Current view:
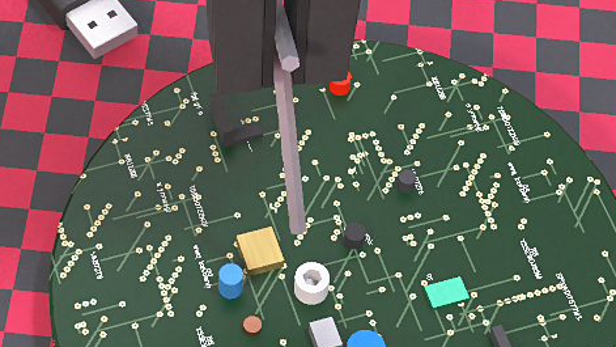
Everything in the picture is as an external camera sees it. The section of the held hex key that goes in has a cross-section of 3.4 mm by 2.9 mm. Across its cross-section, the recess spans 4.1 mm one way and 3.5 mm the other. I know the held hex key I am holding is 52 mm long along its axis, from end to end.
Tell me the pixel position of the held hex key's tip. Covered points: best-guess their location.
(298, 230)

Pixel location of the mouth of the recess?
(312, 277)

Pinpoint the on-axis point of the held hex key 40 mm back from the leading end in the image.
(280, 57)

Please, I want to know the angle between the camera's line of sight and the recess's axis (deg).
29 deg

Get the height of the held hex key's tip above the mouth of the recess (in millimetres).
20.5 mm

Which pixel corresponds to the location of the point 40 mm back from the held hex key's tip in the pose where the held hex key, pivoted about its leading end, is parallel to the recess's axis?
(308, 113)

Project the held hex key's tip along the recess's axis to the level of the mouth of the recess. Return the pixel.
(293, 282)

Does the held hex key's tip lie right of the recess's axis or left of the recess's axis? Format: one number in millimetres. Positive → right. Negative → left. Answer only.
-3.6

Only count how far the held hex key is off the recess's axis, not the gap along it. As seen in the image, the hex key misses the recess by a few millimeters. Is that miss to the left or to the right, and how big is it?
To the left, 3.6 mm

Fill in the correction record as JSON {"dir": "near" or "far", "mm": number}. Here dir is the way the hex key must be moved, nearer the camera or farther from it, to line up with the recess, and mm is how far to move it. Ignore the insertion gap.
{"dir": "far", "mm": 1.5}

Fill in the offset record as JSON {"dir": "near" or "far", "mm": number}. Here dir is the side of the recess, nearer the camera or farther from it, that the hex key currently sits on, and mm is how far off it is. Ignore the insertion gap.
{"dir": "near", "mm": 1.5}

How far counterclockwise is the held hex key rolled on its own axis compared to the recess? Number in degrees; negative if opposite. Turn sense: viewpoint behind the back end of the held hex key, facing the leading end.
-9

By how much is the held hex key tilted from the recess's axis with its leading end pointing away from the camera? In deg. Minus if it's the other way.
-19

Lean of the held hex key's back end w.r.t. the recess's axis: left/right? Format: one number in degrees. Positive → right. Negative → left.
-9

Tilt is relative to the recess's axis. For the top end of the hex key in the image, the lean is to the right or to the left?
left
